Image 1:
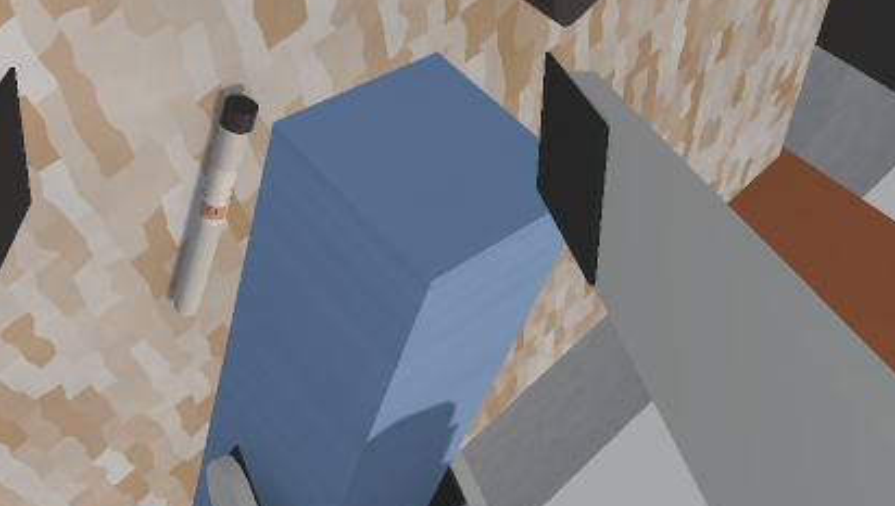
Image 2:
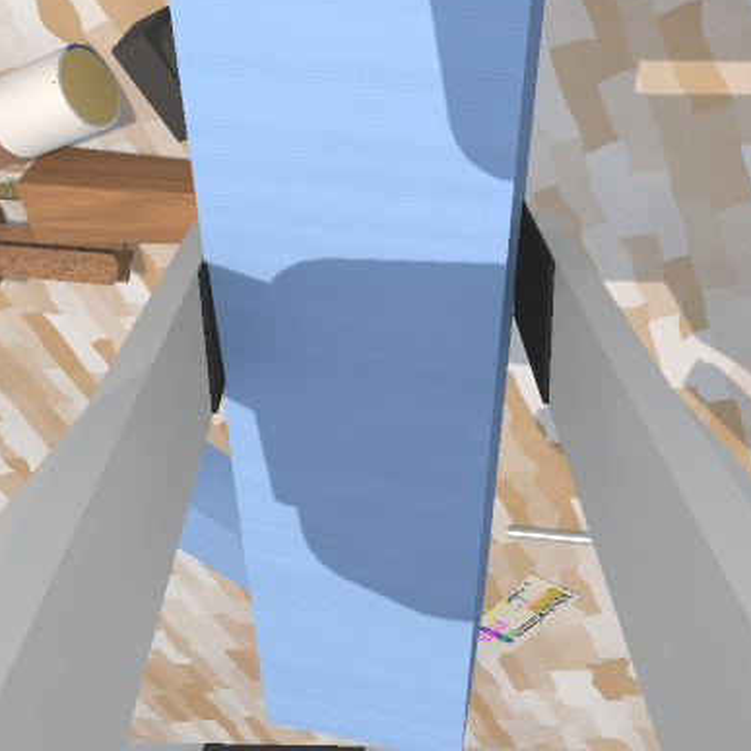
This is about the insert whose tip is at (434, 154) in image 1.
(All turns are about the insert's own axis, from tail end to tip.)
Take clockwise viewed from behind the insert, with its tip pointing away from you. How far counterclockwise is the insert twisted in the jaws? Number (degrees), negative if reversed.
-13
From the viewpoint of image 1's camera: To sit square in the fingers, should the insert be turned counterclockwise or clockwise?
Clockwise
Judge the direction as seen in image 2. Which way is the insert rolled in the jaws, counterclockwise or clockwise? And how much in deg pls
Clockwise, 13°
